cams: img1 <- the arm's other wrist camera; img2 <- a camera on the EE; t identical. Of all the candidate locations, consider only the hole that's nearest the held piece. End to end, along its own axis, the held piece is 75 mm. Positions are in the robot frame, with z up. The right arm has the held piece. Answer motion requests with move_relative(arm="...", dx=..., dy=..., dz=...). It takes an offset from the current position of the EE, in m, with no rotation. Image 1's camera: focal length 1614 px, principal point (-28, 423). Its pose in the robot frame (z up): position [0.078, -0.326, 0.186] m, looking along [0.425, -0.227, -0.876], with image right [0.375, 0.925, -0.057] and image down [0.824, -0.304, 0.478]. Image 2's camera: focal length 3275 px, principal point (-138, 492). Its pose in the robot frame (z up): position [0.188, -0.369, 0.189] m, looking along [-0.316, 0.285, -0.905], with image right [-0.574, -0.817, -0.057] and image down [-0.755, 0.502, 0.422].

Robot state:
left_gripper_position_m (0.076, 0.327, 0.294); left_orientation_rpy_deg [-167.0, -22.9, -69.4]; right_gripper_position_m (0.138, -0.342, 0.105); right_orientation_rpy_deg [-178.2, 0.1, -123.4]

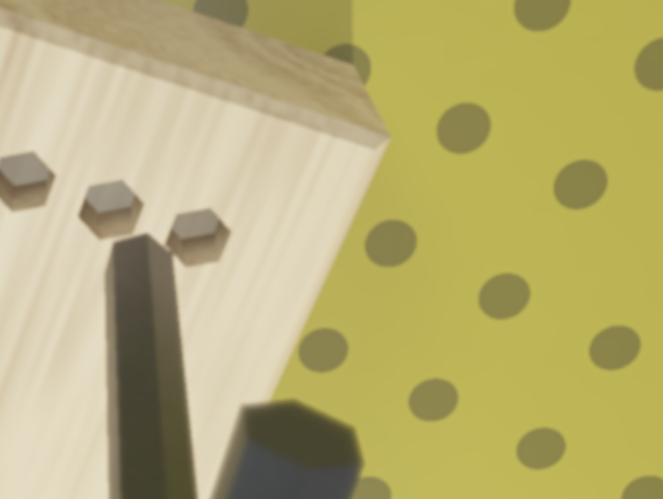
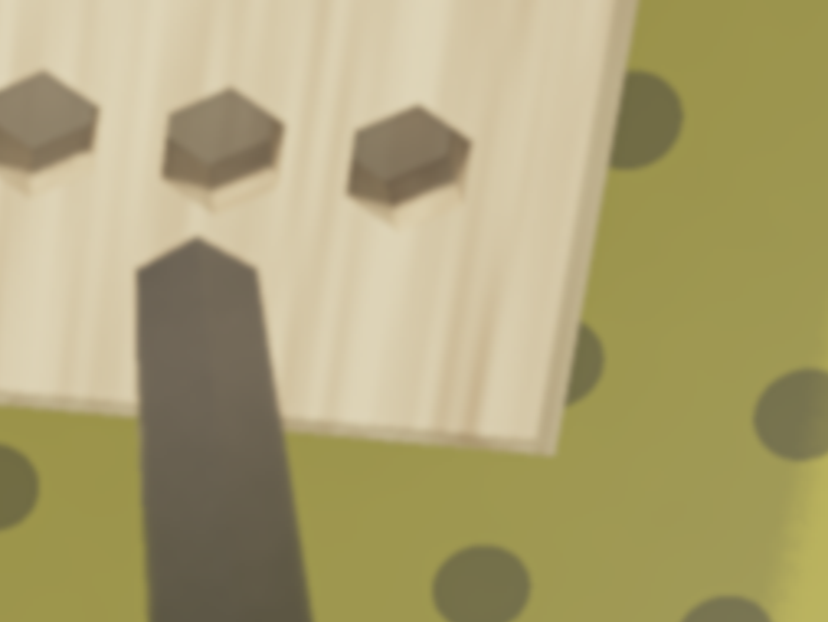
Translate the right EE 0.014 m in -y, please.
move_relative(arm="right", dx=0.000, dy=-0.014, dz=0.000)
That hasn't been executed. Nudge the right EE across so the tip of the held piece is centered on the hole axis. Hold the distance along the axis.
move_relative(arm="right", dx=0.000, dy=-0.003, dz=0.000)
